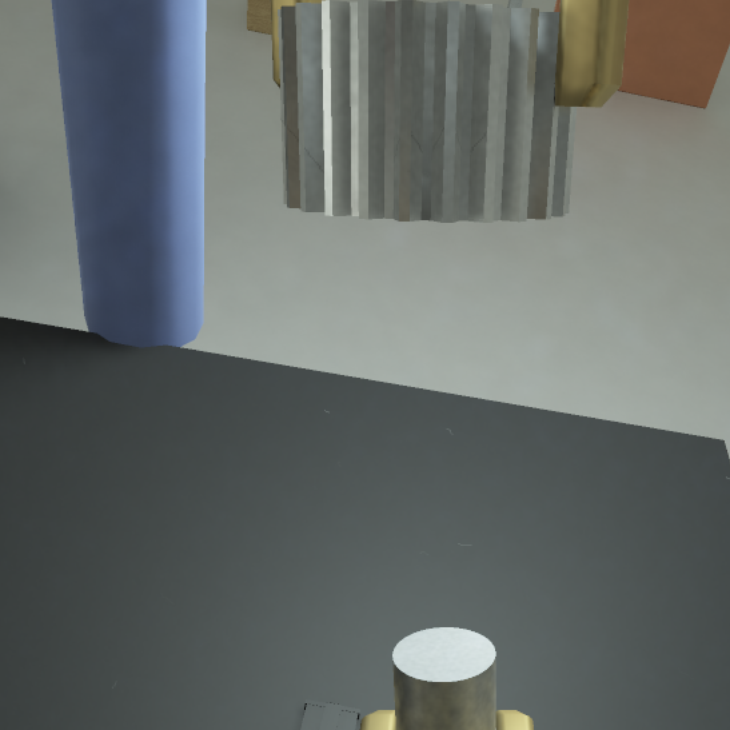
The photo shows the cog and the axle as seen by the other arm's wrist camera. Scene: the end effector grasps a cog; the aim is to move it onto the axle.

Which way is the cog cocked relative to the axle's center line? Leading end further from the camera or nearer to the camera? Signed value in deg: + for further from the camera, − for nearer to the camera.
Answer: 2
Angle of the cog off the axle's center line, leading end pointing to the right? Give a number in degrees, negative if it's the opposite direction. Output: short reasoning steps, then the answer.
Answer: Leading end at [427, 206]
10 mm back along its center line: [429, 110]
If it were straight, that would be at [424, 110]
The difference has a component of 4.7 px to the right
At about 9.28 px/mm, that's 4.7 / 9.28 = 0.5 mm
Its back end leans asin(0.5 / 10) = 3° that way, so its leading end points to the left
Answer: -3
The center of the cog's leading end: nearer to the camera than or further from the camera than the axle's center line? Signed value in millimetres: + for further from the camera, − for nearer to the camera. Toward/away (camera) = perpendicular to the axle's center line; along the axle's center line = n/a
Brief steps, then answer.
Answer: Leading end at [427, 206], axle at [444, 653]
Gap along the axis ≈ 58.5 mm
Pushed straight on, it lands at [439, 664]
Its miss has a component of 11.0 px nearer to the camera
Scale that way ≈ 4.01 px/mm
Offset = 11.0 / 4.01 = 2.7 mm
Answer: -2.7
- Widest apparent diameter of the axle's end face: 103 px
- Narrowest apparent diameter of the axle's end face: 54 px
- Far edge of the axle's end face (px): [443, 627]
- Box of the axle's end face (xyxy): [392, 627, 495, 682]
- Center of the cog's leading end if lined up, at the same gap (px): [432, 204]
